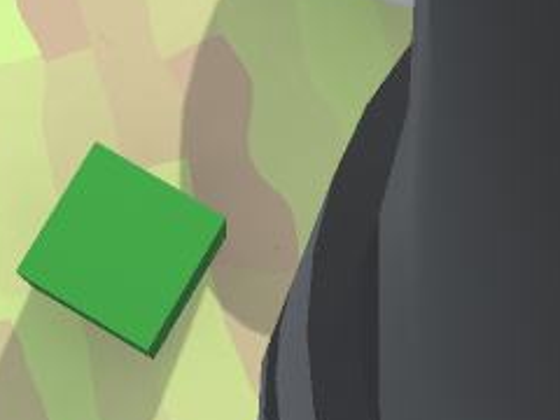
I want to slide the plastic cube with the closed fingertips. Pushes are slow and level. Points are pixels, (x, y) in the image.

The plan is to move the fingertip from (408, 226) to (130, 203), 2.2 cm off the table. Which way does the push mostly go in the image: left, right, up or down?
left

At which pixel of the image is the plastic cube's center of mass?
(125, 253)

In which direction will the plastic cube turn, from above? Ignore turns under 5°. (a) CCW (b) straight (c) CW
a
